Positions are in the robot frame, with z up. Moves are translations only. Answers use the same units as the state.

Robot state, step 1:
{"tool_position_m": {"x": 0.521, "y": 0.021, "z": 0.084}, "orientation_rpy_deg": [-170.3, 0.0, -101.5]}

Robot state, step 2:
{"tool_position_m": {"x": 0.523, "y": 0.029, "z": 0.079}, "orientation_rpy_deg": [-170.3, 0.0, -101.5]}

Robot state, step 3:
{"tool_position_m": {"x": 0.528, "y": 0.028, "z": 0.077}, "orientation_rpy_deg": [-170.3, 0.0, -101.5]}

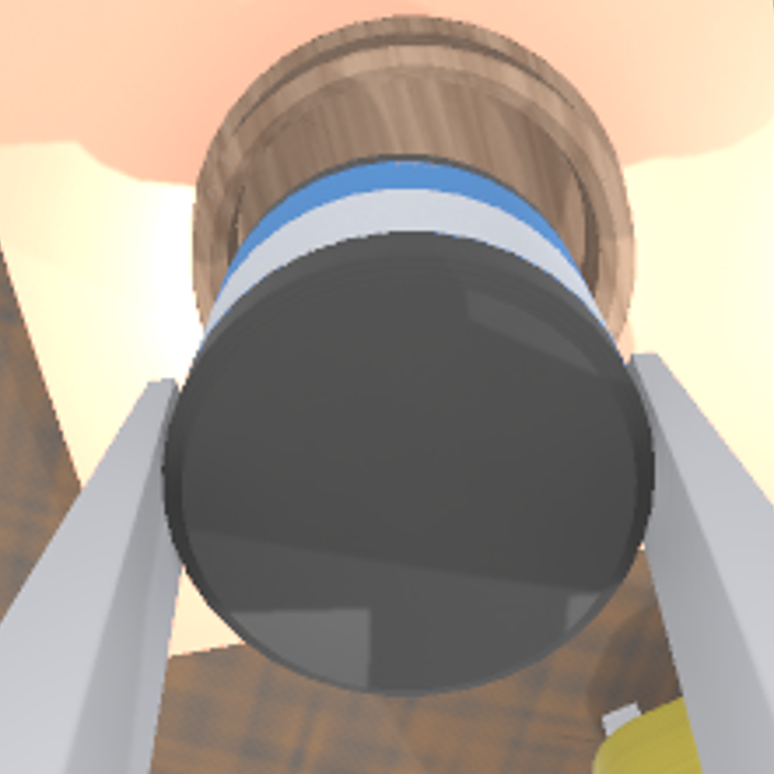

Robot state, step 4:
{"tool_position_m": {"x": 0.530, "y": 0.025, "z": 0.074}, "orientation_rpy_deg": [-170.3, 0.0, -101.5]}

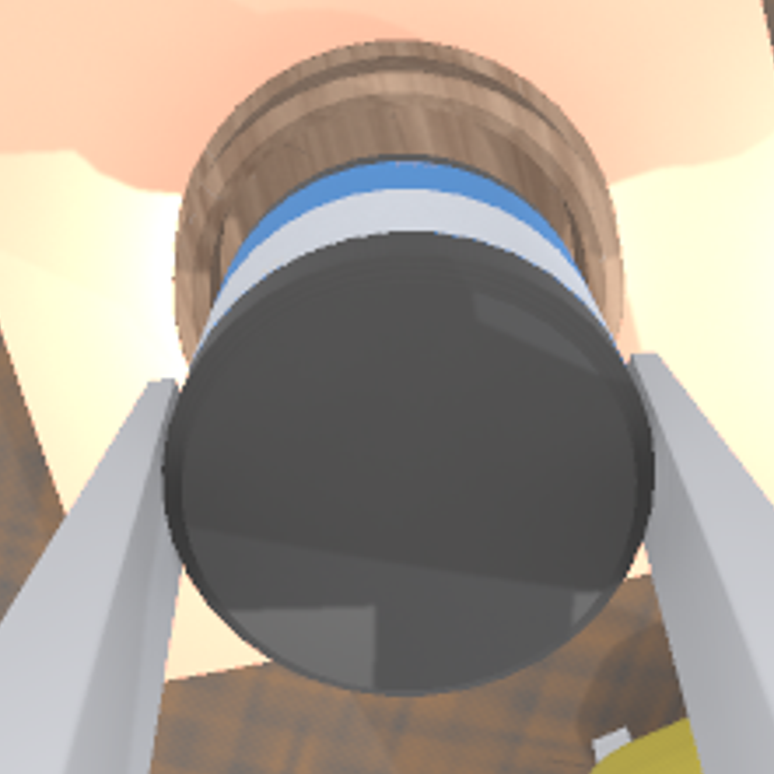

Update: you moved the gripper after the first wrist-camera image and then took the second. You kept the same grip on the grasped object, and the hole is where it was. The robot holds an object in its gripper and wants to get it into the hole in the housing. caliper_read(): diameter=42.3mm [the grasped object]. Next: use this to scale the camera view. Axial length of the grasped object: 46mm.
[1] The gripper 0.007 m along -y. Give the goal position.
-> {"x": 0.530, "y": 0.018, "z": 0.074}
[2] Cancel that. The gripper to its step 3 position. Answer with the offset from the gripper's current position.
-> {"x": -0.002, "y": 0.003, "z": 0.003}
